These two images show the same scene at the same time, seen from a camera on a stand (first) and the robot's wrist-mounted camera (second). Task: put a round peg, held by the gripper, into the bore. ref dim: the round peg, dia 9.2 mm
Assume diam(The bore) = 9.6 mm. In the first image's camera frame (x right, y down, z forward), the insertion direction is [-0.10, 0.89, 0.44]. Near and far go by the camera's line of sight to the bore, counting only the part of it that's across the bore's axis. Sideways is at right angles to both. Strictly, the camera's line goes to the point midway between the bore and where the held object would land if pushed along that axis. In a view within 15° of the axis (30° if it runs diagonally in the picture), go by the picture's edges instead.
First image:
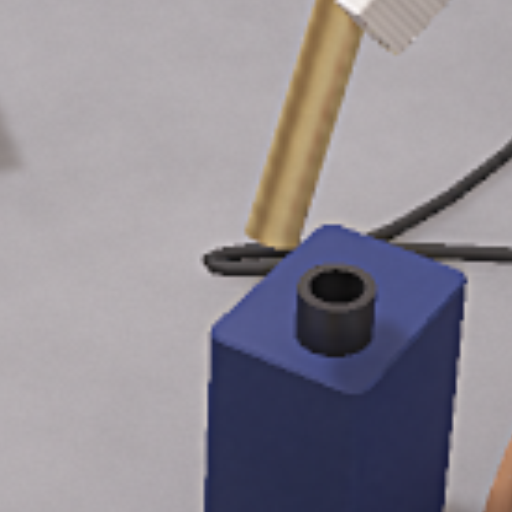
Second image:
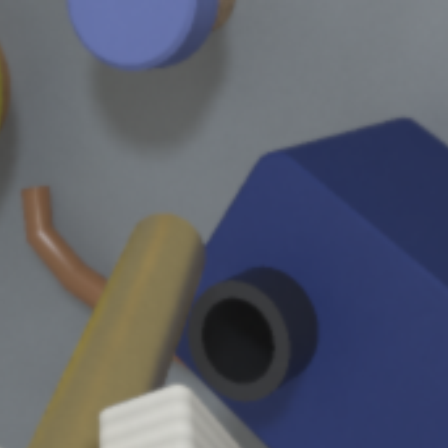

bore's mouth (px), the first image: (337, 286)
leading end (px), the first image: (271, 237)
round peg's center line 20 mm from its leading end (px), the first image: (306, 125)
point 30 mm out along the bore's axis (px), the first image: (347, 138)
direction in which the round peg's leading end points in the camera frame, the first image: [-0.30, 0.94, 0.14]
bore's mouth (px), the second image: (237, 340)
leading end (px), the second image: (166, 251)
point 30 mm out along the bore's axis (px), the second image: (118, 406)
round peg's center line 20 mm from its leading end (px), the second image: (130, 340)
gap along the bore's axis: 12.6 mm
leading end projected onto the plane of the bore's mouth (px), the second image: (212, 235)
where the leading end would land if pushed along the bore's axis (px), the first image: (268, 299)
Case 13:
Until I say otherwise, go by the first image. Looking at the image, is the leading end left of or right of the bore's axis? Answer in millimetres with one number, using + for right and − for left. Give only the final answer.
-11.3
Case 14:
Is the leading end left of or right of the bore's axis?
left
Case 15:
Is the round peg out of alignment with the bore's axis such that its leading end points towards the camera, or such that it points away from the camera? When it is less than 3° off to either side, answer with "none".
towards
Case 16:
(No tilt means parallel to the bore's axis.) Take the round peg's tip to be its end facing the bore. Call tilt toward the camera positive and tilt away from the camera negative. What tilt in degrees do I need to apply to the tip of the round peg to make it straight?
-17°
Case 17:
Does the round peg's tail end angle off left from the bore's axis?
no
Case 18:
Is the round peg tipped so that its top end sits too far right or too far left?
right
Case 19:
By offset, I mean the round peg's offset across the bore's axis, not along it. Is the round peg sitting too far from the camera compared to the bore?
No
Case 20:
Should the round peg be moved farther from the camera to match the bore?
Yes
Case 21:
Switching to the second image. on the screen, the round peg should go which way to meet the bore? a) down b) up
a
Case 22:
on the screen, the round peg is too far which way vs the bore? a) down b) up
b
